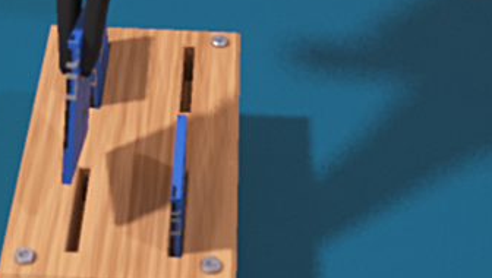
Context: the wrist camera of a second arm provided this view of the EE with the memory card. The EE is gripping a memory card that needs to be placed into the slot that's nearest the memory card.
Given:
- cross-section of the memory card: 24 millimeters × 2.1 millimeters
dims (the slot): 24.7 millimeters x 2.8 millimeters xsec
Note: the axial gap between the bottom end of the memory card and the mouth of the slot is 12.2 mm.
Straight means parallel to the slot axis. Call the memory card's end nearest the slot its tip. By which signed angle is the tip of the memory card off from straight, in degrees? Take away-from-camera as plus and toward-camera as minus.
-17°

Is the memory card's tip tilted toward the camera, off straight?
Yes.

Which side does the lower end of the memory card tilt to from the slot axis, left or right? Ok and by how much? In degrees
left, 9°

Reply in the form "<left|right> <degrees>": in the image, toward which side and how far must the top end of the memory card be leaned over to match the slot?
left 9

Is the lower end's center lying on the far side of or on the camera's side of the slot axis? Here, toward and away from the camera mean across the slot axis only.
far side

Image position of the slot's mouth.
[78, 207]

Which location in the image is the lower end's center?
[75, 157]

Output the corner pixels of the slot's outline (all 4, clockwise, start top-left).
[78, 166], [90, 166], [77, 251], [65, 250]

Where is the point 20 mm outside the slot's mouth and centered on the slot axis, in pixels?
[71, 147]

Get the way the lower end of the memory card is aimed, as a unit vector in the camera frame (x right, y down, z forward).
[-0.11, 0.83, 0.54]

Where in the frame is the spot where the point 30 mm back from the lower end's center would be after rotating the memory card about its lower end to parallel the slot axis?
[63, 52]

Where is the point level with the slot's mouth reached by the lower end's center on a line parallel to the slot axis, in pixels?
[79, 192]
